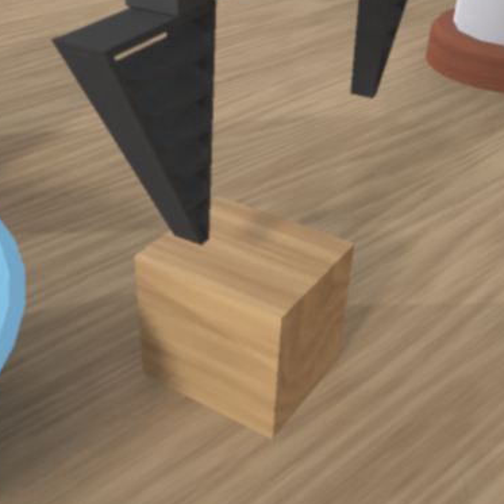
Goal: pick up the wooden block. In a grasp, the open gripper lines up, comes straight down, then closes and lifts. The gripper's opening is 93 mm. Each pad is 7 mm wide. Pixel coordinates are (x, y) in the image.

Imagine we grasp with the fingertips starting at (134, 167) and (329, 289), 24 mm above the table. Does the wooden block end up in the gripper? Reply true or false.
false
